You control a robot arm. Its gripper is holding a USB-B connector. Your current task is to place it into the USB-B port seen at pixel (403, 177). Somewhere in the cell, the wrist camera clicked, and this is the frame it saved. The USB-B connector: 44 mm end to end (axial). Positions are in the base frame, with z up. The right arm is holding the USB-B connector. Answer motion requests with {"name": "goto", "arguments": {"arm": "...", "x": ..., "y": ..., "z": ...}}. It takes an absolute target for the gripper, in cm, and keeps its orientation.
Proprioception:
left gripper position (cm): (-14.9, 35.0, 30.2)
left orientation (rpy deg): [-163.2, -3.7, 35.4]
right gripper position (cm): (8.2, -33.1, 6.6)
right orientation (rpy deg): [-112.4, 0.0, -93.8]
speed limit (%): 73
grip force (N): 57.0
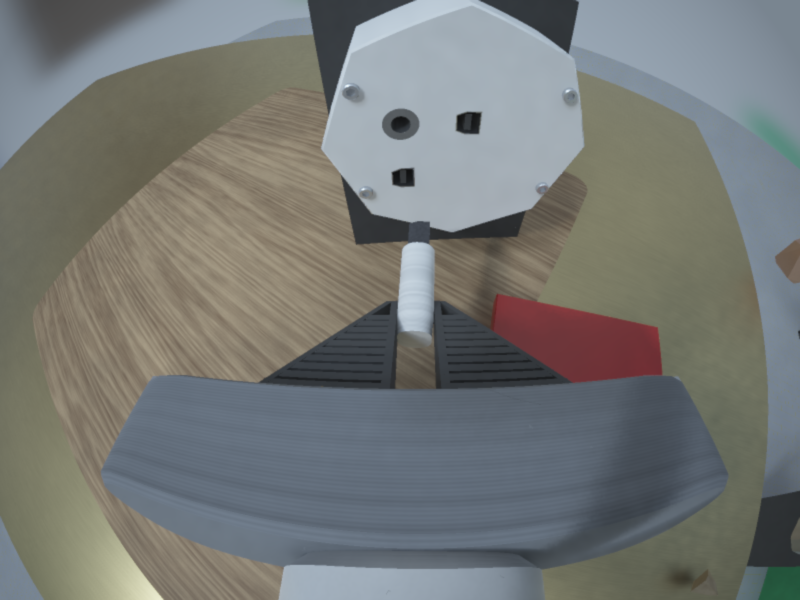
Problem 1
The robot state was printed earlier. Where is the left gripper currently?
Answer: (-14.9, 35.0, 30.2)
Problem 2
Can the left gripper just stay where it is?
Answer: {"name": "goto", "arguments": {"arm": "left", "x": -14.9, "y": 35.0, "z": 30.2}}
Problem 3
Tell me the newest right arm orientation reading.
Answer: [-112.4, 0.0, -93.8]
